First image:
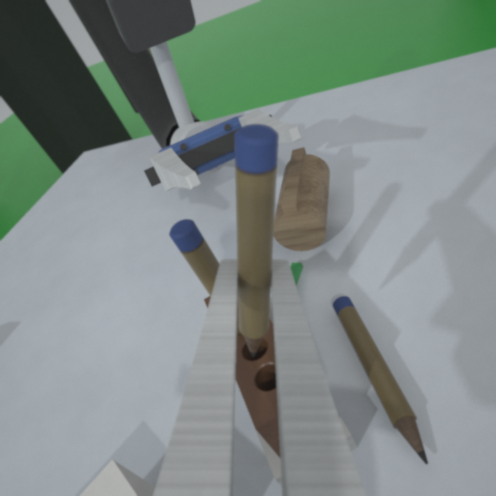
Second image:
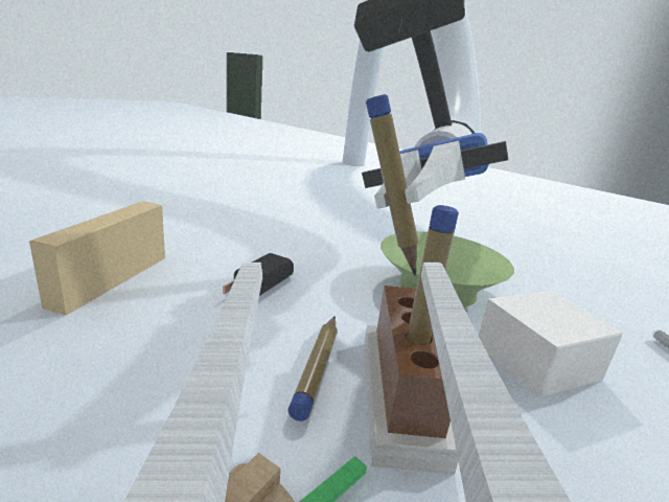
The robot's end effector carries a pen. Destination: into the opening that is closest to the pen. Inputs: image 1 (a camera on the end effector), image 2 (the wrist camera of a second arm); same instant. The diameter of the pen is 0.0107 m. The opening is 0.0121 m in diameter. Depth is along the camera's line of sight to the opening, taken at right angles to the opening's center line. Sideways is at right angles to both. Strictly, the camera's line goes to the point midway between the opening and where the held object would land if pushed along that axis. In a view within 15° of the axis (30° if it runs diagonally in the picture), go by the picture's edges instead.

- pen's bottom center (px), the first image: (253, 355)
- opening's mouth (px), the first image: (268, 376)
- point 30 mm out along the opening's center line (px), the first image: (240, 335)
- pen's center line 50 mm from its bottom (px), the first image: (254, 258)
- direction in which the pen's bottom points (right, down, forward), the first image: [0.00, 0.77, 0.64]
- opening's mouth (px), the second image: (409, 302)
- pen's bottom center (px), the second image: (415, 275)
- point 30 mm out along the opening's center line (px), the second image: (419, 251)
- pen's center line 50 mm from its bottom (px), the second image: (394, 182)
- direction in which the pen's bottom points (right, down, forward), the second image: [0.25, 0.93, 0.26]
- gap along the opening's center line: 16.3 mm
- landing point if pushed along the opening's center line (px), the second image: (409, 302)
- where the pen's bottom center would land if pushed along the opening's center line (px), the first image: (267, 376)
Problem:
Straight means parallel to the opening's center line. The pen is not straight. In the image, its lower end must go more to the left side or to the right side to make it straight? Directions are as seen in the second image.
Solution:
left
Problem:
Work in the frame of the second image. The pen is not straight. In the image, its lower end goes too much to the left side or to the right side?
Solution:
right
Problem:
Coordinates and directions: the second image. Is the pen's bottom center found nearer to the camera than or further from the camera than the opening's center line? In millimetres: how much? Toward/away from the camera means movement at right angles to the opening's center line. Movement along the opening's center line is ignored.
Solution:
0.0 mm
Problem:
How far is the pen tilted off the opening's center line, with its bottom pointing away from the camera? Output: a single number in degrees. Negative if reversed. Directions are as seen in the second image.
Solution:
-1
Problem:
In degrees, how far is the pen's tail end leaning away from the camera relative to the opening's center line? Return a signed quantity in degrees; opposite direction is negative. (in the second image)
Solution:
1
